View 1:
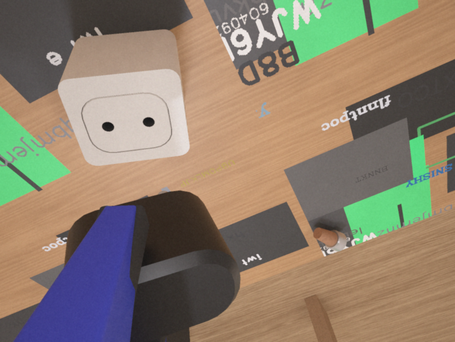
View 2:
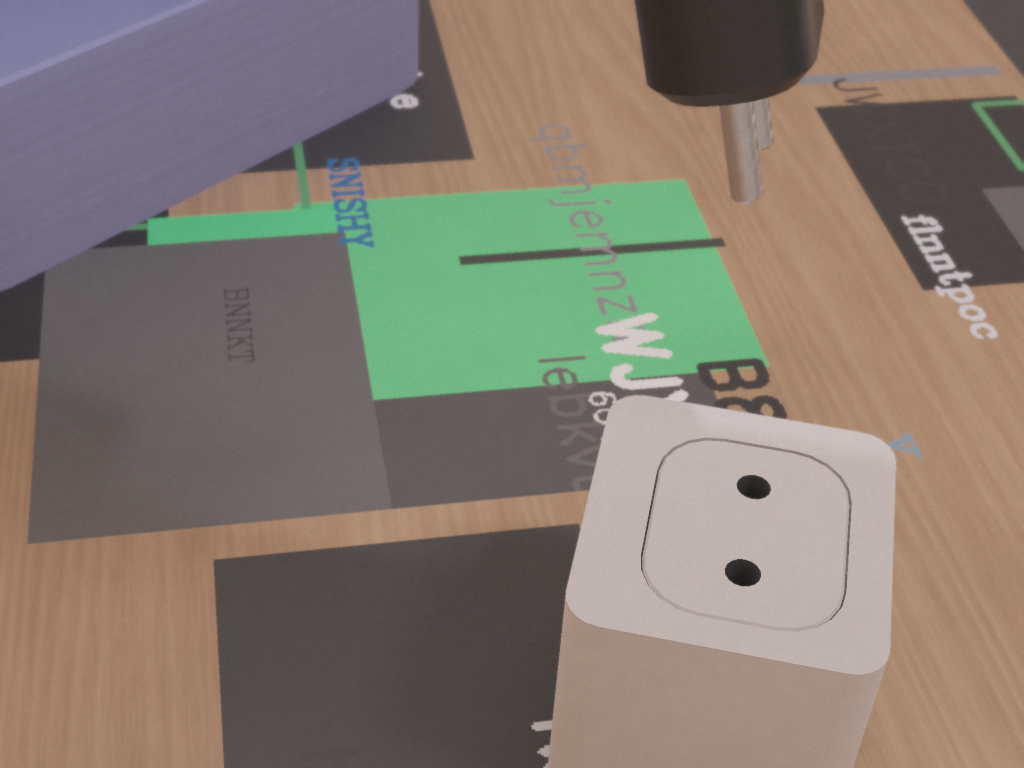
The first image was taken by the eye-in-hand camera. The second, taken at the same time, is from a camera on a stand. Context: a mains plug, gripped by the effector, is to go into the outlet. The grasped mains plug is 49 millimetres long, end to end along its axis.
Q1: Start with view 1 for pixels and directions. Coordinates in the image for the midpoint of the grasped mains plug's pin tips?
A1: [135, 202]
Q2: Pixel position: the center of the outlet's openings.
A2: [128, 124]
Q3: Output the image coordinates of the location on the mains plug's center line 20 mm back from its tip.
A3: [142, 235]
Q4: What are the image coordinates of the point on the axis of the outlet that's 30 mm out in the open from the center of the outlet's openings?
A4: [124, 165]
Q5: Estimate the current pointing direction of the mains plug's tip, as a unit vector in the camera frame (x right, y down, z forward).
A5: [-0.32, -0.40, 0.86]
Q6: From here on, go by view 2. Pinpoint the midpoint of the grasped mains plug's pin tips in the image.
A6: [753, 171]
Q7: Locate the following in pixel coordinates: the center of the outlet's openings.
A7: [748, 528]
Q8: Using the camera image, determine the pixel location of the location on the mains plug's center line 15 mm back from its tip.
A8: [740, 65]
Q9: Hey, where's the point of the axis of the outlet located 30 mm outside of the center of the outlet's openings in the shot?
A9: [778, 386]
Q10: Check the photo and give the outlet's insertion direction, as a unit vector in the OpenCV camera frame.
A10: [-0.05, 0.75, 0.66]
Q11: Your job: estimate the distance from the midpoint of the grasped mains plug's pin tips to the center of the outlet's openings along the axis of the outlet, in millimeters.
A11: 61.0
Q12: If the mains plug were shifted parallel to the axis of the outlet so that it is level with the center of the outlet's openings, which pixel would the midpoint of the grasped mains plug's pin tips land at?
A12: [697, 486]
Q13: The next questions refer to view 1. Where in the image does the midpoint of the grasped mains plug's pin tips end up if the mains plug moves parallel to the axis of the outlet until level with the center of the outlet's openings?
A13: [140, 106]
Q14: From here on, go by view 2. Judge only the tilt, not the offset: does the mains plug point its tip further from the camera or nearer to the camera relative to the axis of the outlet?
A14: nearer
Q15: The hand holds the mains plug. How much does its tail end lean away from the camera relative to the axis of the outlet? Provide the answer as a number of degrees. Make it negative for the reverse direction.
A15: 11.0
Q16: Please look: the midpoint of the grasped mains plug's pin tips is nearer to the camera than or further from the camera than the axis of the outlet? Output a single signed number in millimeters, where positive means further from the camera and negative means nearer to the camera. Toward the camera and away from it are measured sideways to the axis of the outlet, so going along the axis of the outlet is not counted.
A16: 7.0
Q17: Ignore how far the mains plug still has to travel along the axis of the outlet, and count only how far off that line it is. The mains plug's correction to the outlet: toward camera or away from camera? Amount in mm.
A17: Toward camera, 7.0 mm.
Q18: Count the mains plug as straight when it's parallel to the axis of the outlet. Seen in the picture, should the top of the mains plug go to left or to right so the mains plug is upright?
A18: right
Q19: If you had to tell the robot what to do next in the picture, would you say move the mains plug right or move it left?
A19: I'd say move it right.
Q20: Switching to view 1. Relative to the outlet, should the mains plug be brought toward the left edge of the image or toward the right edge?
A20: It should be brought toward the left edge.
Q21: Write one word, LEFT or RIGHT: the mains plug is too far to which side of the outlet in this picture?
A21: RIGHT
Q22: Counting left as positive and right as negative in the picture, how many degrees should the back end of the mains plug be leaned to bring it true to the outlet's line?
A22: 6.6°
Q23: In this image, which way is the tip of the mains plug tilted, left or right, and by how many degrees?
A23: Left, 6.6 degrees
